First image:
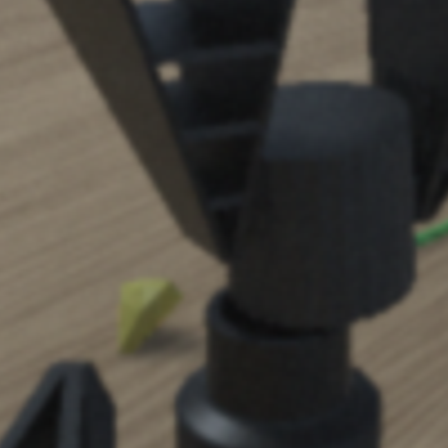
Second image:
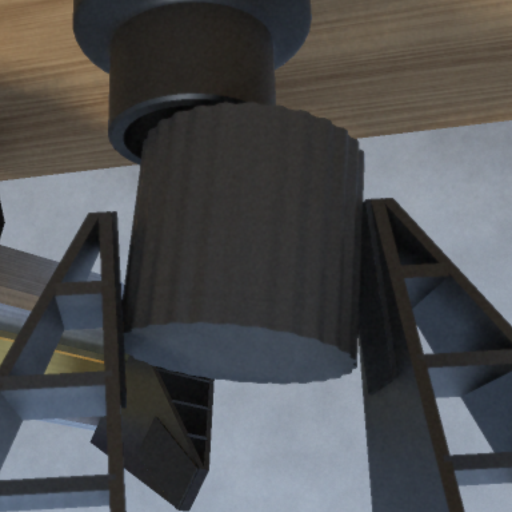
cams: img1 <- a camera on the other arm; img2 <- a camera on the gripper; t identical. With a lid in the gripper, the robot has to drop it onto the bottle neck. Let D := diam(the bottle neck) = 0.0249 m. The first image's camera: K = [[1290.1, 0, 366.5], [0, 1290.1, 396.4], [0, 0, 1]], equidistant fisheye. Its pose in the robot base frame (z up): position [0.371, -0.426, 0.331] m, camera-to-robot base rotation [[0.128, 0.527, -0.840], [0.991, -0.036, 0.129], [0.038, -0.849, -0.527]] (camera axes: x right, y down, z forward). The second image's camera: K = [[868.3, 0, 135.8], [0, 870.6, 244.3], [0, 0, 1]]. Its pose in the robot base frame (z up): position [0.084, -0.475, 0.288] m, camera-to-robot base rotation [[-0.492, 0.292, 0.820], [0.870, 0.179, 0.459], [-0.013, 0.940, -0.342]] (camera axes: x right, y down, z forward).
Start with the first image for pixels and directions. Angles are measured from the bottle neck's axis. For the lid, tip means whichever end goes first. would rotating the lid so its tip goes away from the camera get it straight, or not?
no
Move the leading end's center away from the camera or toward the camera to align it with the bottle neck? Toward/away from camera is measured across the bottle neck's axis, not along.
toward
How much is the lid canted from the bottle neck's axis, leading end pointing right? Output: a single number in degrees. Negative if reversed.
5
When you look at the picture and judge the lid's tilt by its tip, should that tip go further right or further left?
The tip should go further left.
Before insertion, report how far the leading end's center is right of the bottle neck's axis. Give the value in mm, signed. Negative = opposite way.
7.3
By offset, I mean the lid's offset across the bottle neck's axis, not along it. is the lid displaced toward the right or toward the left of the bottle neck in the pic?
toward the right
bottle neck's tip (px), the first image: (278, 305)
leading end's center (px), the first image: (322, 278)
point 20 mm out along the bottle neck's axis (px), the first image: (279, 195)
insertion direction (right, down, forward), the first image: [-0.04, 0.85, 0.53]
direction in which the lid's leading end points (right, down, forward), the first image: [0.05, 0.81, 0.58]
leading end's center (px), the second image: (251, 158)
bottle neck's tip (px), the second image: (192, 139)
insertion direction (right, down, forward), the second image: [0.01, -0.94, 0.34]
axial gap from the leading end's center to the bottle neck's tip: 2.9 mm
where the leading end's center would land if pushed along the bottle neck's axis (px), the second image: (251, 140)
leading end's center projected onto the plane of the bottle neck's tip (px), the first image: (322, 293)
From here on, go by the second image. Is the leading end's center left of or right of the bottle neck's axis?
right
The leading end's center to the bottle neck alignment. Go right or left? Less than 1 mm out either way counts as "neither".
left
